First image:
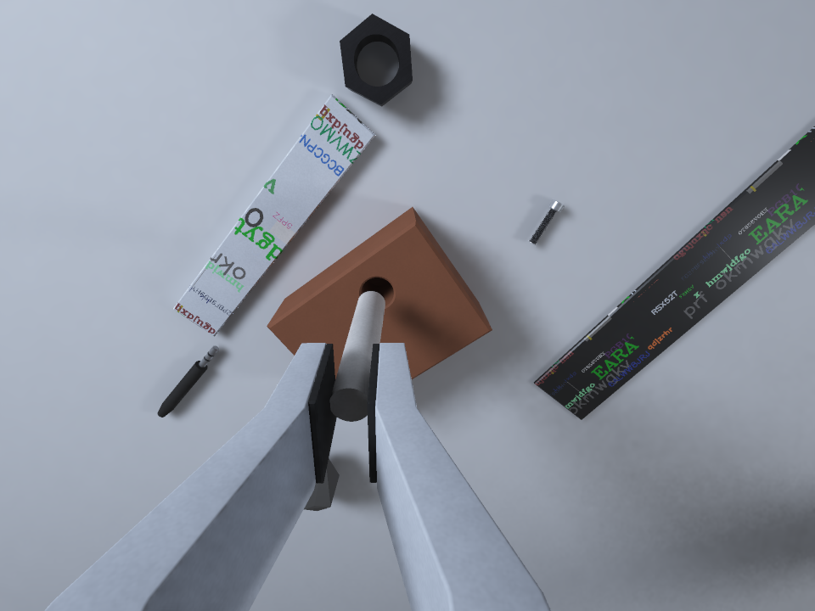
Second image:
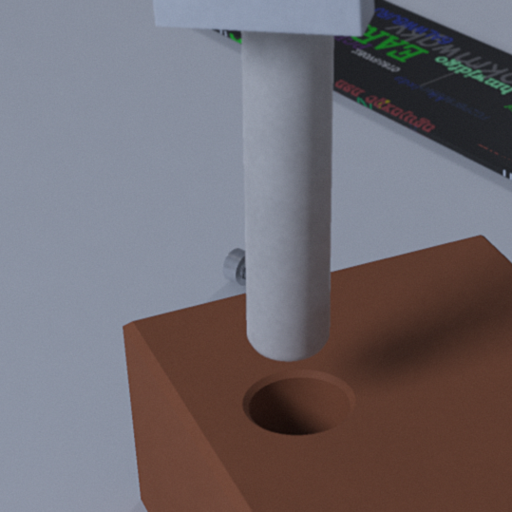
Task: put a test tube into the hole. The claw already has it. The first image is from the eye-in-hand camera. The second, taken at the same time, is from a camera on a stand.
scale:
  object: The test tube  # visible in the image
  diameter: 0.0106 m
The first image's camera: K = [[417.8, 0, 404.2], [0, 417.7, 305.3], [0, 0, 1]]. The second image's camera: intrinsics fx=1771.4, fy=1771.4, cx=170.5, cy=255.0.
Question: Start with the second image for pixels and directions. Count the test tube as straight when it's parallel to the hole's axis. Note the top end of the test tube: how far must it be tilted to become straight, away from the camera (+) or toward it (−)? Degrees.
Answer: 3°
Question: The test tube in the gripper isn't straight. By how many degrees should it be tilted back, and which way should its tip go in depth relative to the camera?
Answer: 3°, tip toward the camera
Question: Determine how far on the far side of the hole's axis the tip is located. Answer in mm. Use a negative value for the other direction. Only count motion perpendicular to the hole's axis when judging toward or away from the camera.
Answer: -2
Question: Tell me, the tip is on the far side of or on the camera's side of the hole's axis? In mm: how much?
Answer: Camera's side, 2 mm
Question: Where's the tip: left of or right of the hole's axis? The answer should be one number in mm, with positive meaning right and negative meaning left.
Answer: -1
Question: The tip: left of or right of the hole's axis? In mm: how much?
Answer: Left, 1 mm
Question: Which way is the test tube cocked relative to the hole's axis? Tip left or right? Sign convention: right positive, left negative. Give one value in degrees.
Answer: -2
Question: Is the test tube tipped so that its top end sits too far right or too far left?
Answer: right
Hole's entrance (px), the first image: [377, 293]
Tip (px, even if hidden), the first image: [371, 302]
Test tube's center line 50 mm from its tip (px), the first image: [355, 379]
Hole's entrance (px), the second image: [298, 401]
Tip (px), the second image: [288, 338]
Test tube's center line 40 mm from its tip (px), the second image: [287, 59]
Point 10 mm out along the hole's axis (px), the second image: [296, 338]
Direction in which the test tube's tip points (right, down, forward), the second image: [0.04, 0.83, 0.55]
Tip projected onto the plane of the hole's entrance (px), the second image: [291, 408]
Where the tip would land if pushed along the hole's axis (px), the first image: [373, 292]
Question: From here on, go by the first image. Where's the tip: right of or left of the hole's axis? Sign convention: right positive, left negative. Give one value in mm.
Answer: -2
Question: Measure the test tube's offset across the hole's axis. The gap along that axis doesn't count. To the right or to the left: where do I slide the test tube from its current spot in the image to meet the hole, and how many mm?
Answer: To the right, 2 mm
